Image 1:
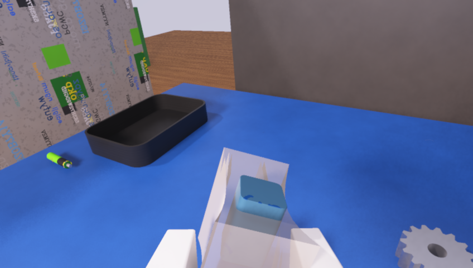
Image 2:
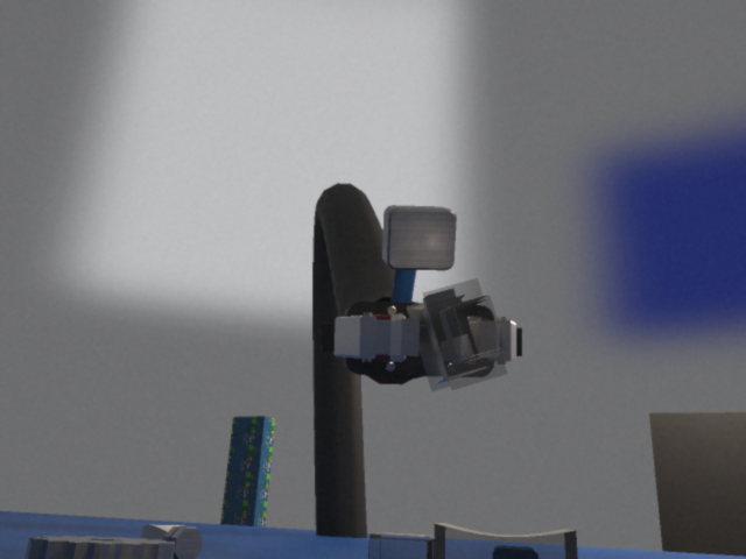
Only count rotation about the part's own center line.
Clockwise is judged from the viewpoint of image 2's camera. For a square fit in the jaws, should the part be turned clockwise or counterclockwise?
Clockwise
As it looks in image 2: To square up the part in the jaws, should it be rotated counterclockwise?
No
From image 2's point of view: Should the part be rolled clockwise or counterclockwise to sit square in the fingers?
Clockwise
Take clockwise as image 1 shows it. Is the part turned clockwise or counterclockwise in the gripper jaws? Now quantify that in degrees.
Clockwise, 17.0°
